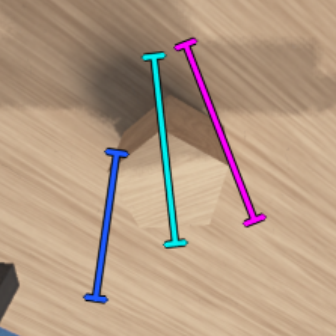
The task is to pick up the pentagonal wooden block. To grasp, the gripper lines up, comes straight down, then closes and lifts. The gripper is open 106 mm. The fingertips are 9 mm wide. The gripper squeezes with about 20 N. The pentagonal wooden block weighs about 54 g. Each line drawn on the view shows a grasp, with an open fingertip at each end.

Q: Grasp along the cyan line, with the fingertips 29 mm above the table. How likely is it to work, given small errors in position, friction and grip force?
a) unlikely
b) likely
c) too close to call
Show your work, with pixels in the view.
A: Open fingertips: (153, 56) and (175, 243)
Way in: clear.
The fingers overlap it by 14 mm from their tips.
Width at the pads: 52 mm
Once gripped, the pads press on it head-on.
Weight: about 54 g
Center of mass: (172, 162), 4 mm horizontally from the middle of where it's gripped
The pads can hold that.
Answer: b
